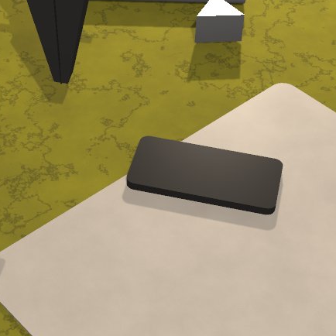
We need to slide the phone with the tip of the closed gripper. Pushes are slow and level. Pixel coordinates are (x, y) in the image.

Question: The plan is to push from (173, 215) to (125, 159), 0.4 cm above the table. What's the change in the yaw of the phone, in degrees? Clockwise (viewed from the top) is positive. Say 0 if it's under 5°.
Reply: 23
